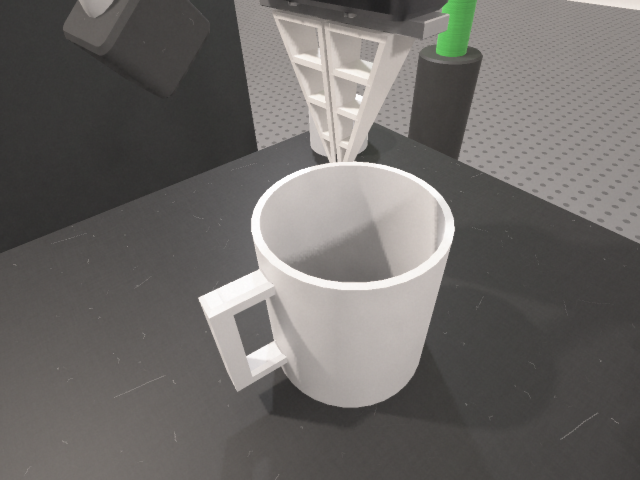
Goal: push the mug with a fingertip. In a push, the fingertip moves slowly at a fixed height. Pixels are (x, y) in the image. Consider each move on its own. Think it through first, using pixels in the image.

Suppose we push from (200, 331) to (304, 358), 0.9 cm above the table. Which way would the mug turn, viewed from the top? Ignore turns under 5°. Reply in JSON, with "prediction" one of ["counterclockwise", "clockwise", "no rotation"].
Center of mass: (339, 298)
Looking along the push, its line passes 2.2 cm right of the center of mass.
Pushing on the right turns it counterclockwise.
Answer: {"prediction": "counterclockwise"}

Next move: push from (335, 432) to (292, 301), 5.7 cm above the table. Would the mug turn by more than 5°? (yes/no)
Center of mass: (339, 298)
Looking along the push, its line passes 2.6 cm left of the center of mass.
Pushing on the left turns it clockwise.
Answer: yes

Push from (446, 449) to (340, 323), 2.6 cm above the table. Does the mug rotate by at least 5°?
Center of mass: (339, 298)
Looking along the push, its line passes 0.3 cm left of the center of mass.
That leaves almost no lever to turn it.
Answer: No.
